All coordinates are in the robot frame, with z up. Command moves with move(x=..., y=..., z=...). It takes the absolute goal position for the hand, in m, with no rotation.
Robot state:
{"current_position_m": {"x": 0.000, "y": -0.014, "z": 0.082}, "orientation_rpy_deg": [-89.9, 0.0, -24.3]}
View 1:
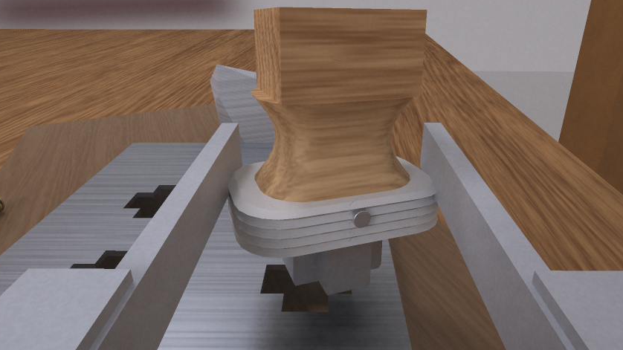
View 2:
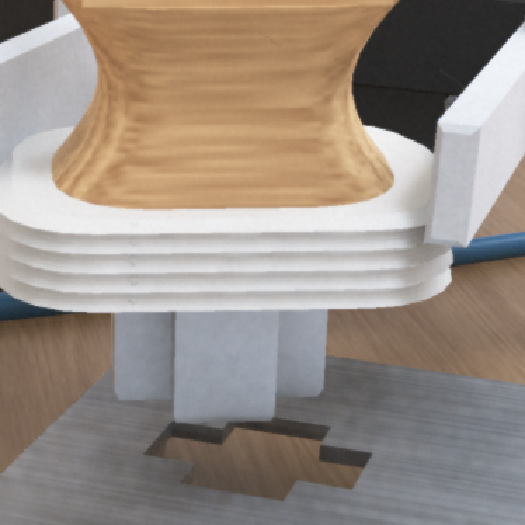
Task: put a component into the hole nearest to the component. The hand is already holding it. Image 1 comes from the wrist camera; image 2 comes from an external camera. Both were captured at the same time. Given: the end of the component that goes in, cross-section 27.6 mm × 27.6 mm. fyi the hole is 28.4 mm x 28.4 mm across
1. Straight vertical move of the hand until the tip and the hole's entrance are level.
move(x=0.000, y=-0.014, z=0.074)
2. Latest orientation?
[-89.9, 0.0, -24.3]
